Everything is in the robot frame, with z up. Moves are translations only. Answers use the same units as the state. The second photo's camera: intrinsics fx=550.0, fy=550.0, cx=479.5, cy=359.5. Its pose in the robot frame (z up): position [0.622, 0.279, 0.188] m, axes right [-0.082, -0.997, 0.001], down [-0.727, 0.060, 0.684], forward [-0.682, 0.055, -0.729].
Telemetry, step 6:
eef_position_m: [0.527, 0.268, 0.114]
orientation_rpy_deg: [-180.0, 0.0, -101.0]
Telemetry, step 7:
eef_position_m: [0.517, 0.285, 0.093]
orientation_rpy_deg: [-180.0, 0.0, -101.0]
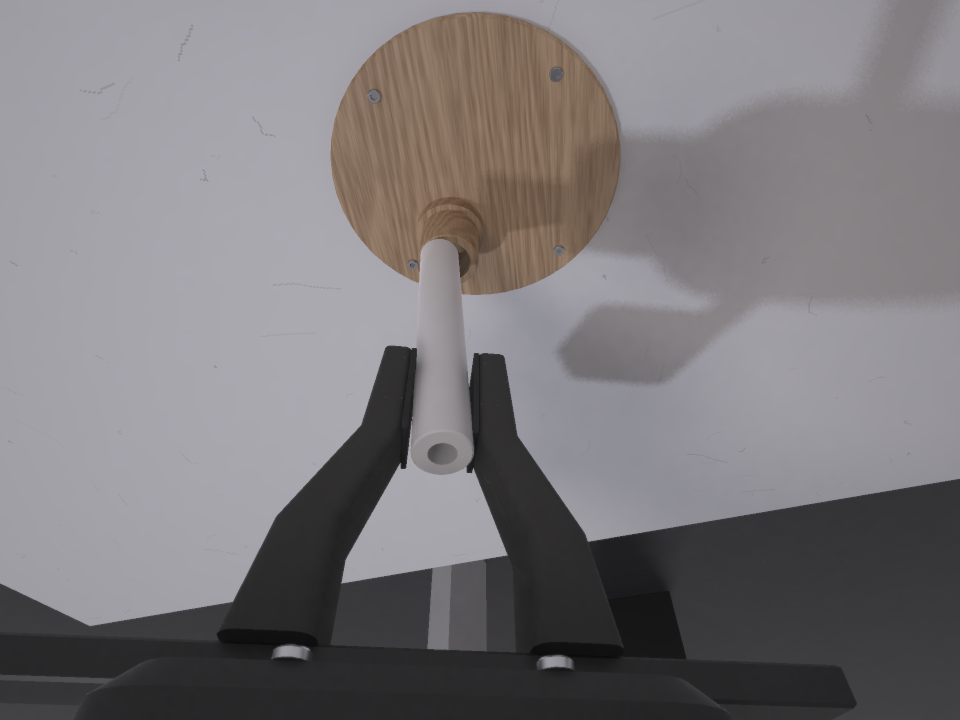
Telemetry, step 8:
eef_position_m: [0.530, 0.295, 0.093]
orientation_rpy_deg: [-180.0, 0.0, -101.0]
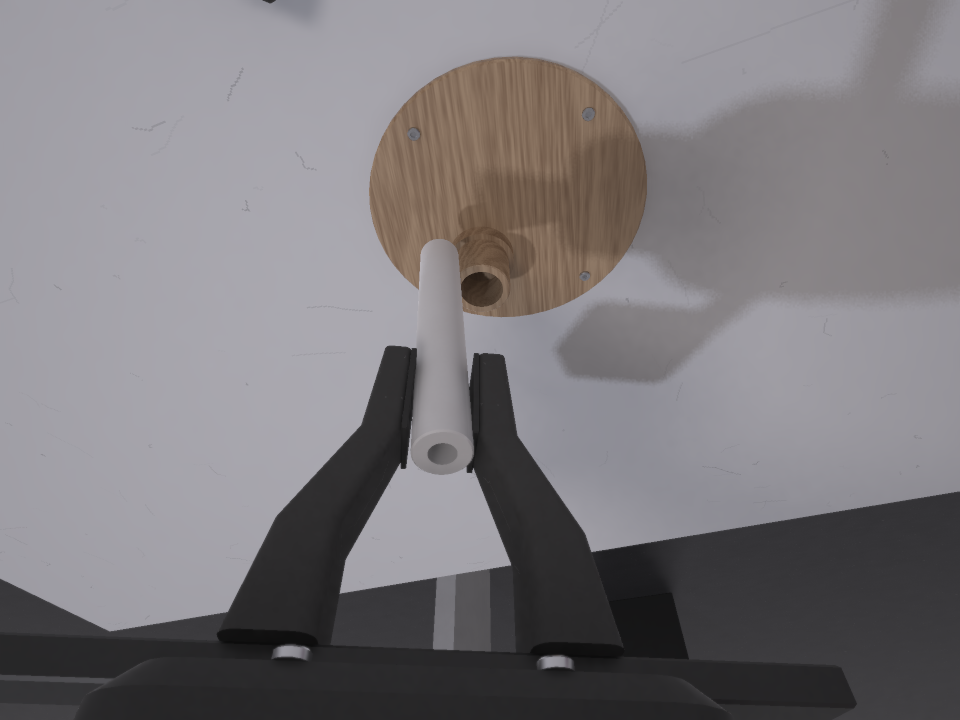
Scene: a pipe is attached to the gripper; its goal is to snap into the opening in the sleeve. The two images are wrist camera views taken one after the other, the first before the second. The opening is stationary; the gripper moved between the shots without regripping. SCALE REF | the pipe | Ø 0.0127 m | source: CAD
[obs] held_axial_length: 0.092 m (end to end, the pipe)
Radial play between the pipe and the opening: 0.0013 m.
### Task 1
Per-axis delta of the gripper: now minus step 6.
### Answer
[0.003, 0.027, -0.021]
